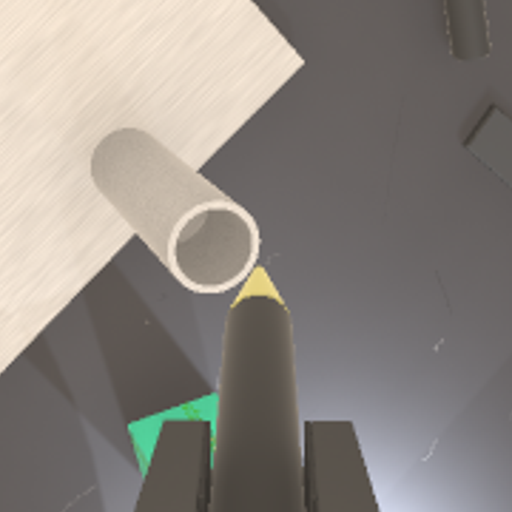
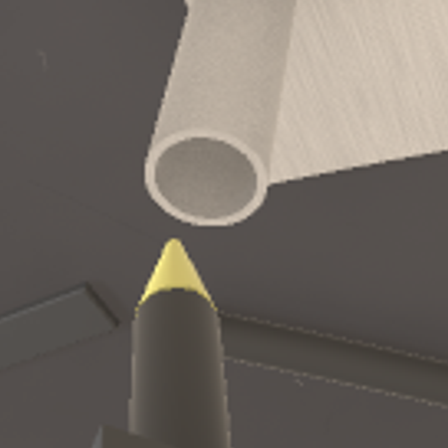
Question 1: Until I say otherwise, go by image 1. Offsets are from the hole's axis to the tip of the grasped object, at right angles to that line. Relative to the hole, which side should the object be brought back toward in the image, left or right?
Left

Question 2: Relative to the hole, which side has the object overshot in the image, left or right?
Right

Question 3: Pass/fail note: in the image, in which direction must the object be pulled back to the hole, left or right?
Left

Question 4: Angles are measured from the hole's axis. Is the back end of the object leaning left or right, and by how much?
Left, 21°

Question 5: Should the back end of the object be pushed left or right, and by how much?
Right, 21°

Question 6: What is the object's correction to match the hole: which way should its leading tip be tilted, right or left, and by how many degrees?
Left, 21 degrees

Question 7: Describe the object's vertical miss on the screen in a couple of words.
Too far down

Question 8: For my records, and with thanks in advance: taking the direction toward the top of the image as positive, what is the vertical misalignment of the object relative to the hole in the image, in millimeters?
-2 mm
